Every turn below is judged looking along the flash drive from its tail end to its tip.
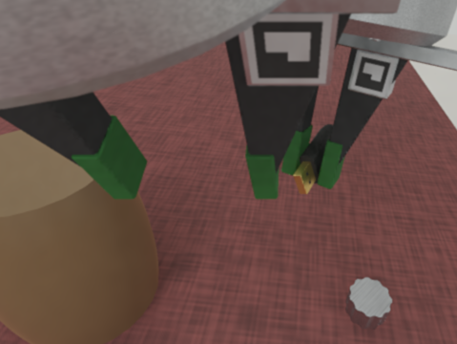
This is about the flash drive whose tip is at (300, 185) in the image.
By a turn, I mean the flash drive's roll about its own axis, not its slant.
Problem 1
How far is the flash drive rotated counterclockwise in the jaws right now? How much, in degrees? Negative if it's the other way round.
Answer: -21.0

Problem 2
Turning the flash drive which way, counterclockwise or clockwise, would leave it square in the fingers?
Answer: Counterclockwise
